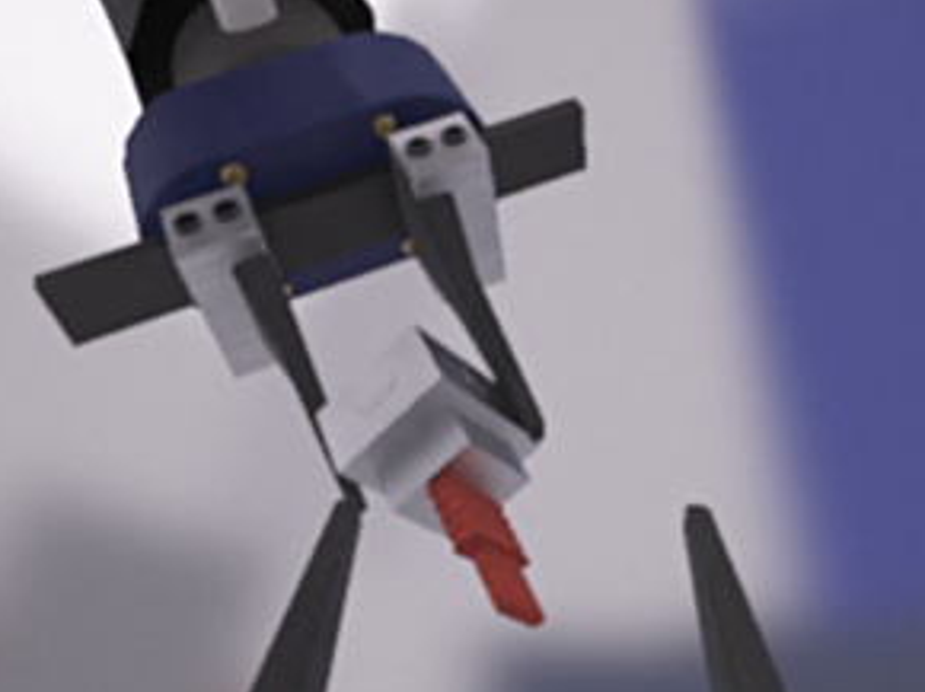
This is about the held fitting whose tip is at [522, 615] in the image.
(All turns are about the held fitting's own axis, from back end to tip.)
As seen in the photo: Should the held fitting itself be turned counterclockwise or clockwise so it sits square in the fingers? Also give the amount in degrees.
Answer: Clockwise, 30°

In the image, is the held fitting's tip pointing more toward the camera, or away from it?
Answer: Toward
